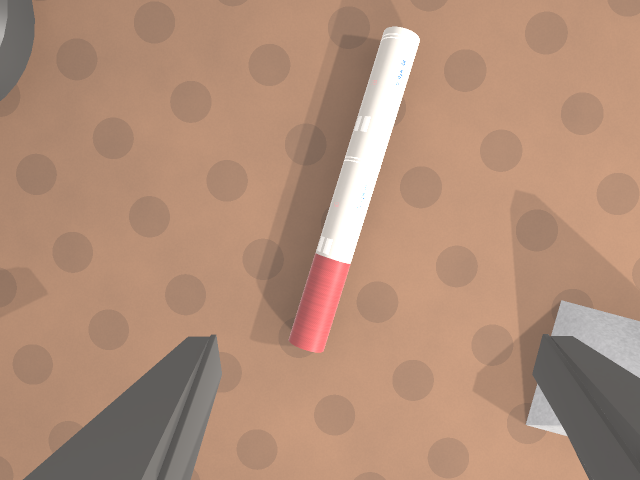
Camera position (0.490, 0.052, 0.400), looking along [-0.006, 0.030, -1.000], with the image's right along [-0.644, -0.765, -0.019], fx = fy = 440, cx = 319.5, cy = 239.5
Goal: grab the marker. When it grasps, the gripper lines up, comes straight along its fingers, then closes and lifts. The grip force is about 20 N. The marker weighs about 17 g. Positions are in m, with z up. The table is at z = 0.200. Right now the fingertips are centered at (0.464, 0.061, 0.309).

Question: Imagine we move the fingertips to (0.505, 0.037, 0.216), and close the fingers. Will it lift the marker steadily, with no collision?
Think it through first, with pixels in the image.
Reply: Open fingertips: (253, 178) and (412, 177)
Their height above the table: 0.016 m
Way in: clear.
The fingers overlap it by 0.003 m from their tips.
They meet a corner or a slope.
That's too steep for friction to hold.
Answer: No

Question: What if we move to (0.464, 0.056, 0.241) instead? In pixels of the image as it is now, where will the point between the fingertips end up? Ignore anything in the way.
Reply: (367, 291)

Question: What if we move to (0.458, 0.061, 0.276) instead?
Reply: (378, 337)

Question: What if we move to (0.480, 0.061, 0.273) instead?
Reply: (326, 275)

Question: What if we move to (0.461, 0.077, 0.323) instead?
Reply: (329, 440)
